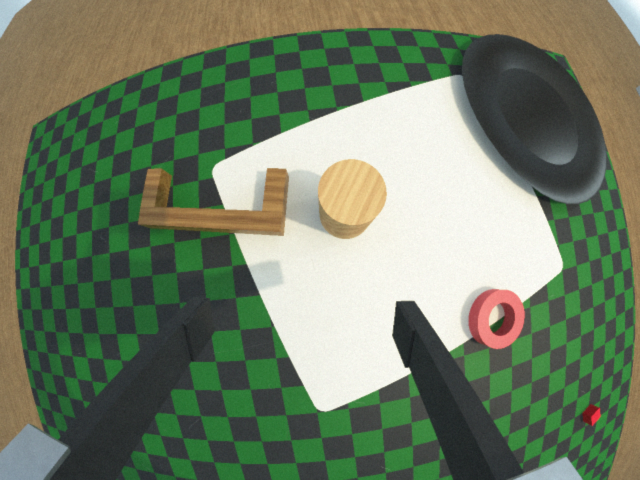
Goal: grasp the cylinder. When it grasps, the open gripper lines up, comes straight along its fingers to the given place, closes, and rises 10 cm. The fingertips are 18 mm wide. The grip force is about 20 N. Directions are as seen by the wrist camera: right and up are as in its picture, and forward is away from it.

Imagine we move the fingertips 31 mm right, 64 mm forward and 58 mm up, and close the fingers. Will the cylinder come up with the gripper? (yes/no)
no

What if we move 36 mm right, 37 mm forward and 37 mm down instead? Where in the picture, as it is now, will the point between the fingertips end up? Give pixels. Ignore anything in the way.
(365, 360)

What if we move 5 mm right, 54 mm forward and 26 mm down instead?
(315, 335)

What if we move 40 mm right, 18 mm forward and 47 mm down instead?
(376, 388)

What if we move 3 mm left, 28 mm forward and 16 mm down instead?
(298, 333)
